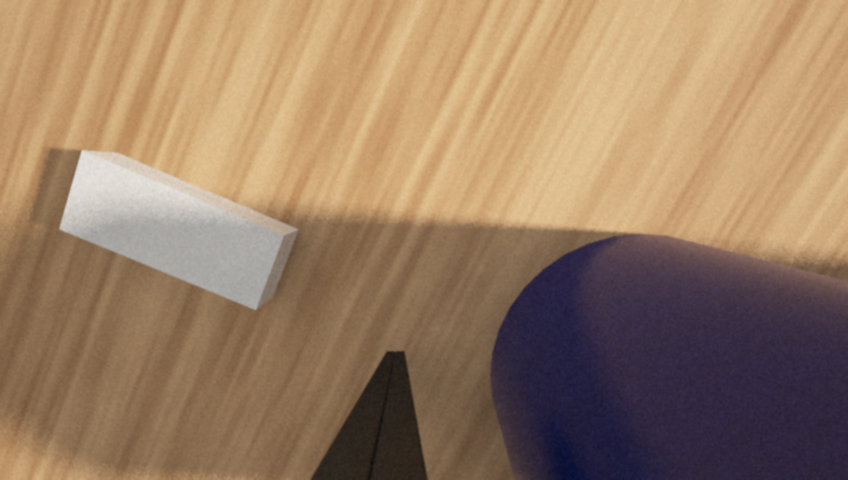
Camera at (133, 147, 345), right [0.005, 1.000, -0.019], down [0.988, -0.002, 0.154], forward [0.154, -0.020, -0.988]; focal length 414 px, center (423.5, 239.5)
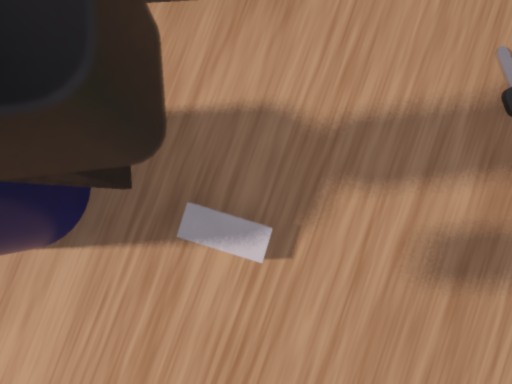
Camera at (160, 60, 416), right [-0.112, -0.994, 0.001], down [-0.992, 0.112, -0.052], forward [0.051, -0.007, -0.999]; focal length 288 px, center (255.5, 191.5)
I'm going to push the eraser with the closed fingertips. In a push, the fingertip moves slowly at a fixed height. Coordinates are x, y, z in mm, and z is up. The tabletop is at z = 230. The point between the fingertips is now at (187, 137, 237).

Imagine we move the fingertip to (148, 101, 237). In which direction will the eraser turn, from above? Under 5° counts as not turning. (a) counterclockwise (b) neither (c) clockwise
a
